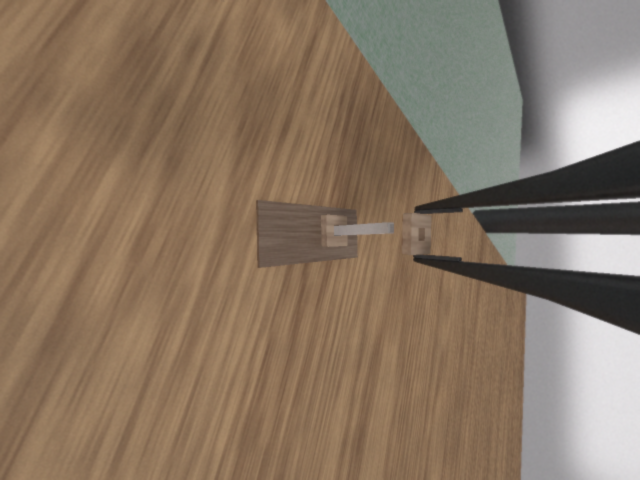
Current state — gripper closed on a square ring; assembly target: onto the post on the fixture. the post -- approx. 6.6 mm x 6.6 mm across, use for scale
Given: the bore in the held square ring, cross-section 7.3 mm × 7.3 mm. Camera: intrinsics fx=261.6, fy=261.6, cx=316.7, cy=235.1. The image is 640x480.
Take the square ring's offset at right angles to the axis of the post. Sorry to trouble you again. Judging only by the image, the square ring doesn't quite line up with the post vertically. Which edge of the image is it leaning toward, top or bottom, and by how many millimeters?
Bottom, 4.1 mm
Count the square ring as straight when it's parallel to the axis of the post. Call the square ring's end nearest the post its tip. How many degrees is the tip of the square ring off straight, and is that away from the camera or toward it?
3°, away from the camera
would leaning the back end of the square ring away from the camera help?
yes
